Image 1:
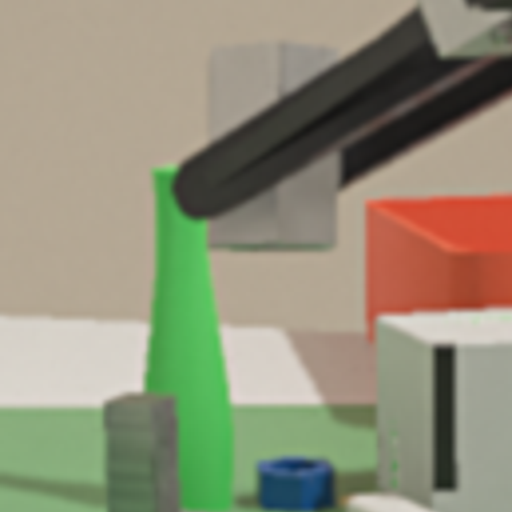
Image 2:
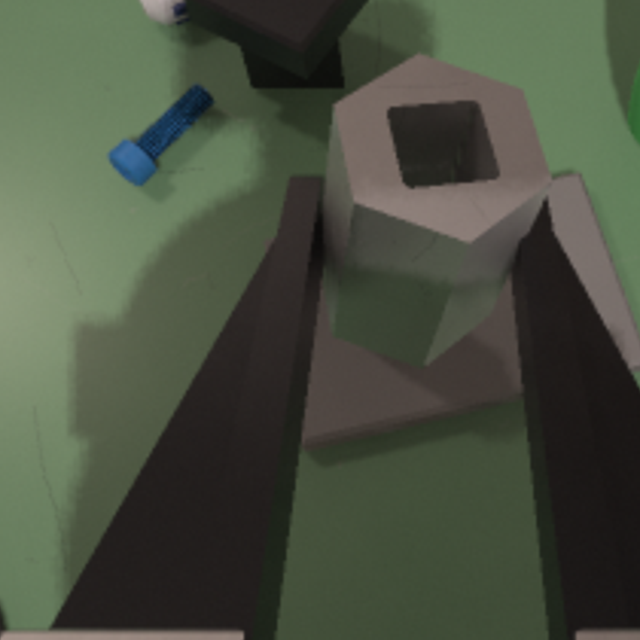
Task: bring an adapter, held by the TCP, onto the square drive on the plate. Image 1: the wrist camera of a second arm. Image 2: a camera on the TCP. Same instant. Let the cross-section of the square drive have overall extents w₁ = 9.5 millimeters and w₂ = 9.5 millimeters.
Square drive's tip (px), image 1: [140, 398]
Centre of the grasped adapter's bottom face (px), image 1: [270, 248]
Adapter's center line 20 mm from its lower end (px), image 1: [272, 123]
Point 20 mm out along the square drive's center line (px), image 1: [136, 278]
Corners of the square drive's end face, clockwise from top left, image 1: [101, 401], [128, 391], [178, 394], [152, 405]
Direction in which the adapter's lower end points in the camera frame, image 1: [-0.01, 1.00, -0.02]
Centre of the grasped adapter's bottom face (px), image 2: [403, 284]
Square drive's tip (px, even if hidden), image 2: [347, 227]
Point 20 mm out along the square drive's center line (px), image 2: [337, 163]
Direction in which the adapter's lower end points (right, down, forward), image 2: [-0.15, 0.52, 0.84]
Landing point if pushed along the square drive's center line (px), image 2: [406, 350]
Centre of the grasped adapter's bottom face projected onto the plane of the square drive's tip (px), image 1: [274, 401]

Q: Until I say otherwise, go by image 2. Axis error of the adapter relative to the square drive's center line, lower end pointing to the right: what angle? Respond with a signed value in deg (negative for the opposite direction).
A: -8.9

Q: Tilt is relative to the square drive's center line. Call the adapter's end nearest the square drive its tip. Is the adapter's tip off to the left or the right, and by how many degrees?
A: The left, 8.9°

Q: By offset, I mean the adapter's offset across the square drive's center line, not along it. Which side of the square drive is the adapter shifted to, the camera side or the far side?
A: The camera side, 22 mm.

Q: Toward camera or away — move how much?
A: 22 mm away from the camera.

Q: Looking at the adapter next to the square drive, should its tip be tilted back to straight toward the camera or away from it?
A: Its tip should be tilted back away from the camera.

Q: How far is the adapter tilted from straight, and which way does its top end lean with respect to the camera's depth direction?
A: 2.9 degrees, top end away from the camera

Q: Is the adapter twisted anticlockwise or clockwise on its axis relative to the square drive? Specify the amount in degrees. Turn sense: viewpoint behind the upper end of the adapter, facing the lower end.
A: 1.8 deg clockwise

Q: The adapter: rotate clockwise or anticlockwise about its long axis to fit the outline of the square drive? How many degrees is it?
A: 1.8 deg anticlockwise

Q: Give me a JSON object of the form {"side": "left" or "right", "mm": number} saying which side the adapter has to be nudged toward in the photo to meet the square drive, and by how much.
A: {"side": "left", "mm": 7}

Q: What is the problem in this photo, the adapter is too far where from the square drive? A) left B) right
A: B

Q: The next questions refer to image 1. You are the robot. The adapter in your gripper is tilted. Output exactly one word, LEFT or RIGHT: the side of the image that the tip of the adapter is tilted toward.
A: LEFT
